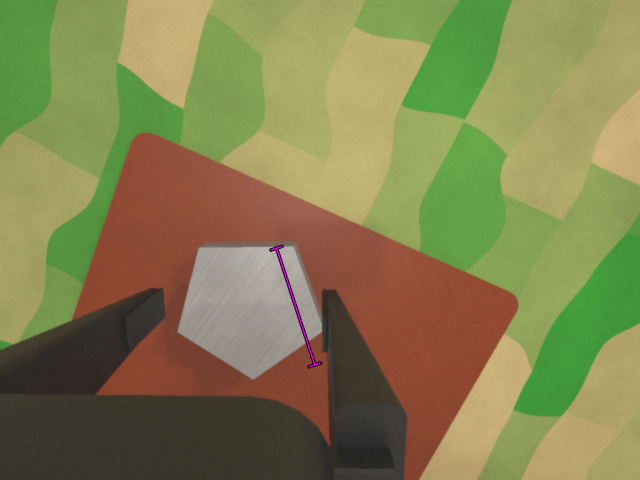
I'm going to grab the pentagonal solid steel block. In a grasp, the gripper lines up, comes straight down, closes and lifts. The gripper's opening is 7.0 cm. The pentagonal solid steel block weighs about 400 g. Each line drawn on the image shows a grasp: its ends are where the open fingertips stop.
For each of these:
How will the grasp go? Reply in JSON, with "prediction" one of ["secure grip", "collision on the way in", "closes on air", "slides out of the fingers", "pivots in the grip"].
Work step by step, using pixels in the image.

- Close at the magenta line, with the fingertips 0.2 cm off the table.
Open fingertips: [276, 248] and [314, 364]
Way in: a finger hits the pentagonal solid steel block at [261, 256].
Answer: {"prediction": "collision on the way in"}
